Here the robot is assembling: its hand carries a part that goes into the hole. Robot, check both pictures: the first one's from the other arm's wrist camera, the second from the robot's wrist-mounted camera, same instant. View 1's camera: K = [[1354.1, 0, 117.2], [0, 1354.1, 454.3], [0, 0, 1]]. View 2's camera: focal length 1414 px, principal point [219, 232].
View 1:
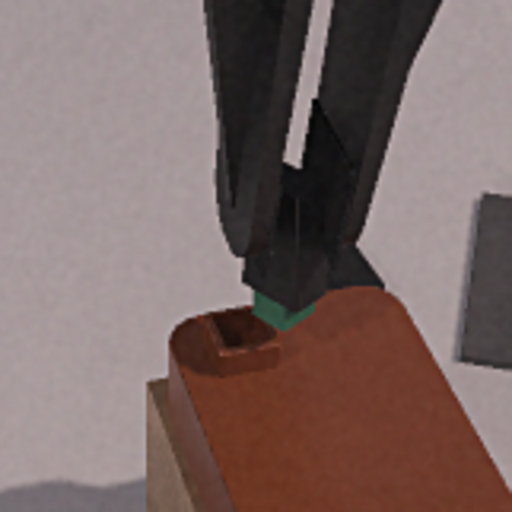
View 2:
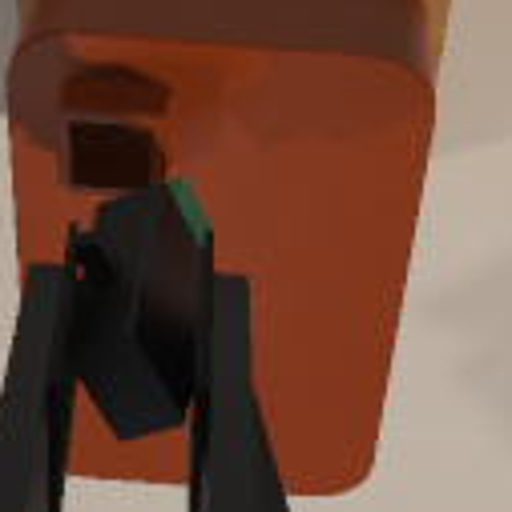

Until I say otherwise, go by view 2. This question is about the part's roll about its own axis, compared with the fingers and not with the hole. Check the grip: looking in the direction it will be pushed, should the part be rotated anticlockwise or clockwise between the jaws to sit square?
It should be rotated clockwise between the jaws.

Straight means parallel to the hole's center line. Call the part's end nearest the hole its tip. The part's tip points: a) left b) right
b

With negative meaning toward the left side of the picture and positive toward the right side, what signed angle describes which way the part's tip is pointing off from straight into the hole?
+3°

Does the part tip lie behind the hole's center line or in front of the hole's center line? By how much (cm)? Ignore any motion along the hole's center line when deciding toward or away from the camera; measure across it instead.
behind, 0.22 cm

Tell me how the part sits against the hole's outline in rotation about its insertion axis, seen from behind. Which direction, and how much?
Counterclockwise, 27 degrees

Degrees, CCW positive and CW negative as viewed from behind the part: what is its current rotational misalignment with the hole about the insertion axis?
27°

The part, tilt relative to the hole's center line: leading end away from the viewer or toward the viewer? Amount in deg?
away, 6°

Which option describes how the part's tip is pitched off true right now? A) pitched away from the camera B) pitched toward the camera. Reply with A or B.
A
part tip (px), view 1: [283, 314]
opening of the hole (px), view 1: [241, 327]
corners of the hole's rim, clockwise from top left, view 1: [211, 316], [257, 307], [272, 339], [225, 348]
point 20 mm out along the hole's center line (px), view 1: [248, 240]
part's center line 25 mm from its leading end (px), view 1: [285, 191]
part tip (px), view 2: [166, 212]
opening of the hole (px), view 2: [110, 156]
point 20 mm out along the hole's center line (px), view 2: [83, 287]
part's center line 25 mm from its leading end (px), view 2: [129, 370]
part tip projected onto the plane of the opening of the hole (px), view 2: [170, 184]
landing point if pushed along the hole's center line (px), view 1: [281, 333]

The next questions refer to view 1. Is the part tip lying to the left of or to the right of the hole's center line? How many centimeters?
right, 0.70 cm
